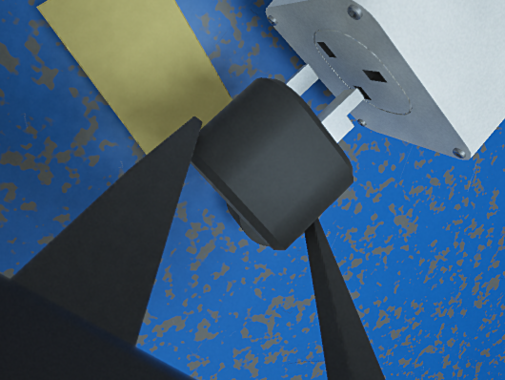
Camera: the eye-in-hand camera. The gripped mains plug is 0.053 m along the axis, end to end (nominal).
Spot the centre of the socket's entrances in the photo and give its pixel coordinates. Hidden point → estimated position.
(360, 74)
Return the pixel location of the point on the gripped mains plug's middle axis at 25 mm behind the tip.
(290, 144)
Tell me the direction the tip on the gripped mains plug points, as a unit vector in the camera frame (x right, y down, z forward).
[0.72, -0.69, 0.11]
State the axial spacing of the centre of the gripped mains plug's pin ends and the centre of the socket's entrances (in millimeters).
8.8
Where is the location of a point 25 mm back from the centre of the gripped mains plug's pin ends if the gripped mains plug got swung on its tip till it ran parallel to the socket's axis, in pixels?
(294, 151)
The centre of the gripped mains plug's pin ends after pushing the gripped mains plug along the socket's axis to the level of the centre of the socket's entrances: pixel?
(360, 74)
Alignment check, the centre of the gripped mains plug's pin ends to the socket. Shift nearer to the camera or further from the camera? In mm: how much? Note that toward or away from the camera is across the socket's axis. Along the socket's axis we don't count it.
0.3 mm nearer
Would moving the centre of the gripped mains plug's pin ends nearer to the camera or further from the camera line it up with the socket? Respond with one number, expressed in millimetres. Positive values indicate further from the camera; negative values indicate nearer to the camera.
-0.3
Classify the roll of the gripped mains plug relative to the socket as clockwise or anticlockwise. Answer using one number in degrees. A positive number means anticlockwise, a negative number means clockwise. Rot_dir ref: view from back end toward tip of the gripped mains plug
+9
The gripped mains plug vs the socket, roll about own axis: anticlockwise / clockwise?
anticlockwise
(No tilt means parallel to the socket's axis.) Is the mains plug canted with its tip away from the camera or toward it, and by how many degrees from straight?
Tip away from the camera, 7°
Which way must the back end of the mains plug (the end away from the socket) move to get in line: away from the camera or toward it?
Away from the camera
